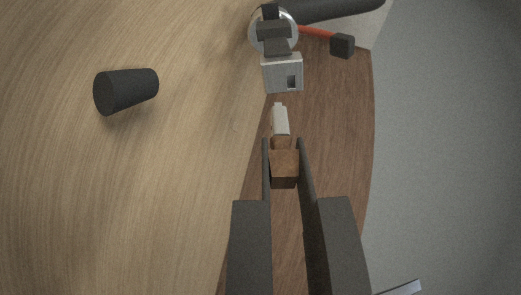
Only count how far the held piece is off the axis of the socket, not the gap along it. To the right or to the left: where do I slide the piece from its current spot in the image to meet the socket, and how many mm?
To the right, 13.3 mm

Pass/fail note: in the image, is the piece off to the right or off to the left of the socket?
Off to the left

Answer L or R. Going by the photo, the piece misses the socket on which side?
L

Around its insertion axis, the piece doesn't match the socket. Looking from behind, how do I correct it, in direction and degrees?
Counter-clockwise by 7.9°
